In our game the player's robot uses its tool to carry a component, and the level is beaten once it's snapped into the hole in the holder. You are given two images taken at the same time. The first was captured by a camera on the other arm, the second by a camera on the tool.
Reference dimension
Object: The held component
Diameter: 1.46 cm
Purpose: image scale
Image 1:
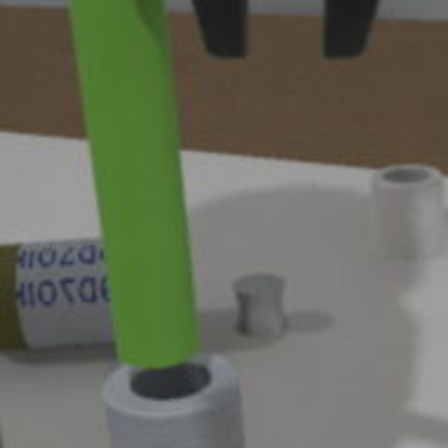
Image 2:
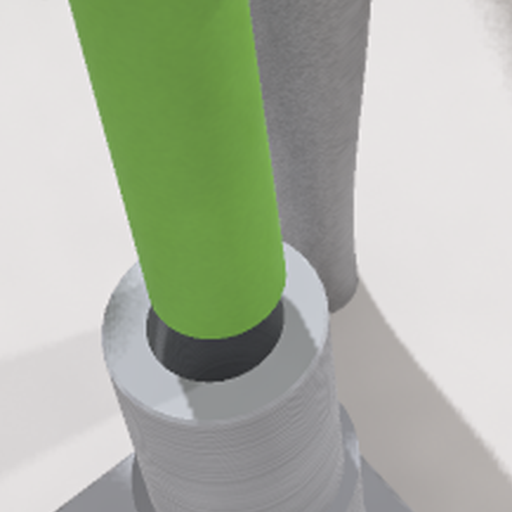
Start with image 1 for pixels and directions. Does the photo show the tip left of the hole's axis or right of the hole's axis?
Left
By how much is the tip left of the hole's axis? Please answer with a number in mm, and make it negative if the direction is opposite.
1.4
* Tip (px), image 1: (159, 349)
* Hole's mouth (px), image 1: (171, 380)
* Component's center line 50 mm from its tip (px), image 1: (124, 66)
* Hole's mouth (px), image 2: (215, 320)
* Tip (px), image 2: (217, 278)
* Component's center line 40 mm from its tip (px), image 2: (168, 39)
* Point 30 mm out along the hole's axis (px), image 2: (181, 161)
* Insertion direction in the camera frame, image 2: [-0.05, 0.63, 0.77]
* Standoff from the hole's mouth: 6.7 mm
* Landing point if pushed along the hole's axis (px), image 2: (223, 309)
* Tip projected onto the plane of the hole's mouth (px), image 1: (163, 382)
